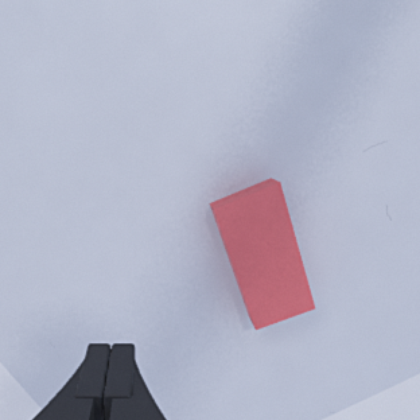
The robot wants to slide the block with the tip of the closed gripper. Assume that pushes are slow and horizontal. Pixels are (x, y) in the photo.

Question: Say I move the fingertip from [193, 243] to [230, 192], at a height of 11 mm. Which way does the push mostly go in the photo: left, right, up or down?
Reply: up

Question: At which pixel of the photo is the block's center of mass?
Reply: [263, 256]

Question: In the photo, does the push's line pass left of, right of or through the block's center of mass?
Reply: Left of it

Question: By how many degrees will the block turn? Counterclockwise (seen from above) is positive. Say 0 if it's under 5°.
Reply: -20
